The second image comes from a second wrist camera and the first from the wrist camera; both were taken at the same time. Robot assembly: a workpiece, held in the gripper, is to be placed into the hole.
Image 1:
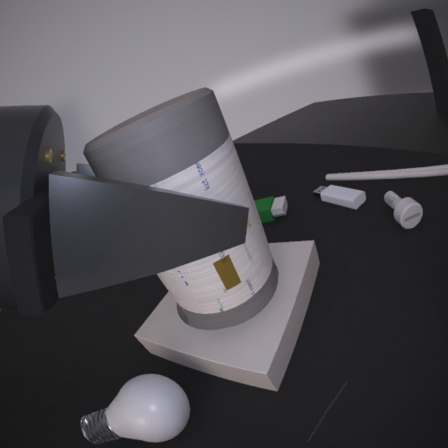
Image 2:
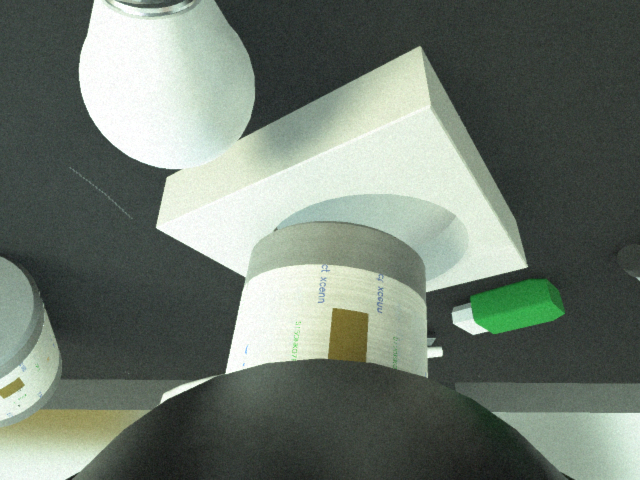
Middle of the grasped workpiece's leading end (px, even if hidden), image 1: (229, 288)
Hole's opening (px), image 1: (225, 286)
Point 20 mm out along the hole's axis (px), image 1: (211, 260)
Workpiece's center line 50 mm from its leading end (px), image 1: (191, 213)
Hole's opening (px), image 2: (366, 252)
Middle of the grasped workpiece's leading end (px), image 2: (337, 265)
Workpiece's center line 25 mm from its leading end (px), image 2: (330, 342)
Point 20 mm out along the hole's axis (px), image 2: (369, 311)
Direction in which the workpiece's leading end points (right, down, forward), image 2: [0.10, -0.85, 0.52]
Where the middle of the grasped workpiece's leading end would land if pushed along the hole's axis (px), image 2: (336, 252)
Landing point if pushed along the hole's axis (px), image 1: (232, 293)
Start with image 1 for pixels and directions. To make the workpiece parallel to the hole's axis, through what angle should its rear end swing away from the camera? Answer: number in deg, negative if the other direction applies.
6
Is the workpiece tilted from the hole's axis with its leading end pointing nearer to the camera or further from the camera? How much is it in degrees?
Further, 6 degrees
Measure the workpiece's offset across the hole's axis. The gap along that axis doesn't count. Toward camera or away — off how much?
9.3 mm toward the camera.
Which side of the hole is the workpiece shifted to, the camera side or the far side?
The camera side, 9.3 mm.
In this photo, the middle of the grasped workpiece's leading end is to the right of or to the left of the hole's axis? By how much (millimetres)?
Right, 1.5 mm
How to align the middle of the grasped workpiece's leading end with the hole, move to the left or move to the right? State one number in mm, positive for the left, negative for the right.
1.5
